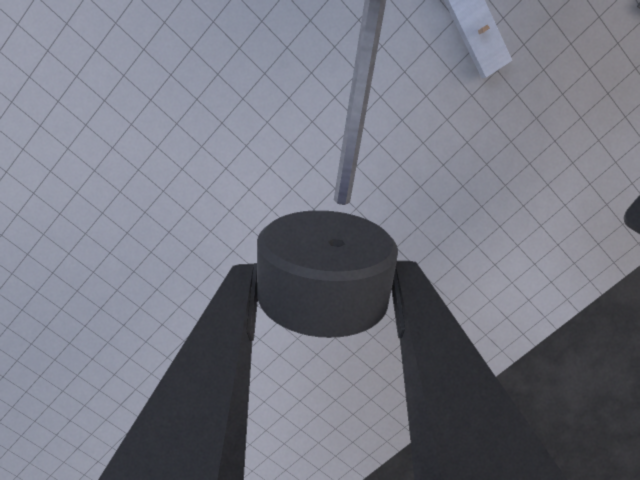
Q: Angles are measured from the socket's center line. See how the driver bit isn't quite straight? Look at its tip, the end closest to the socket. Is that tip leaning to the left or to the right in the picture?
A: Left
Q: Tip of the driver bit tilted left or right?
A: Left
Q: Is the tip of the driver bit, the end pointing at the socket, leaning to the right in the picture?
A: No
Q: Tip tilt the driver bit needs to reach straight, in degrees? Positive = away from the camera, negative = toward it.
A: -2°
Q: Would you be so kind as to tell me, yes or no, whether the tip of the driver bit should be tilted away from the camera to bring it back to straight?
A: No
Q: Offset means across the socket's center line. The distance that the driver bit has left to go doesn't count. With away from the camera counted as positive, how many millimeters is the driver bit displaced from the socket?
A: 3.2 mm
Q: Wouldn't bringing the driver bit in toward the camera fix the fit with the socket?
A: Yes
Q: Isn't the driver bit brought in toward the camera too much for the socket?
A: No
